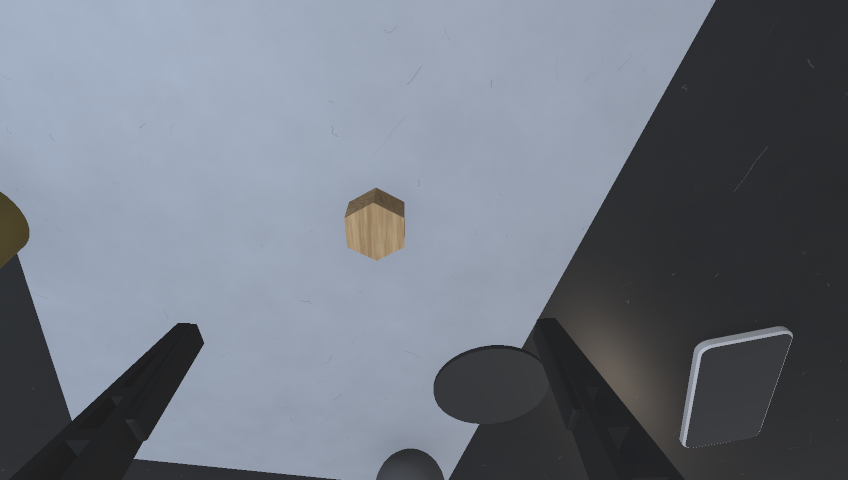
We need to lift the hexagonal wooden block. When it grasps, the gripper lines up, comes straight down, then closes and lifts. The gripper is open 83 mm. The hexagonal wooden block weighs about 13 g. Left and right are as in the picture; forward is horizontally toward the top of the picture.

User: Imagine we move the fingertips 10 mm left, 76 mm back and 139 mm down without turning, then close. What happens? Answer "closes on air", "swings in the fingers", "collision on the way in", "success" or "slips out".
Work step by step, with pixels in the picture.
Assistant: Open fingertips: [316, 262] and [443, 261]
Their height above the table: 12 mm
Way in: clear.
Between the pads: nothing. They close 4 mm to the side of it.
Answer: closes on air

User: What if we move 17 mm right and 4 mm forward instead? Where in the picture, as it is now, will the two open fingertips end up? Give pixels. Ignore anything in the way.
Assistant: [267, 317] and [604, 313]

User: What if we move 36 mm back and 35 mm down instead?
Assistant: [272, 335] and [493, 331]

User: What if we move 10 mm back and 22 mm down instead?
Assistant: [243, 306] and [510, 302]

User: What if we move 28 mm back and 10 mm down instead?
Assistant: [243, 376] and [512, 371]
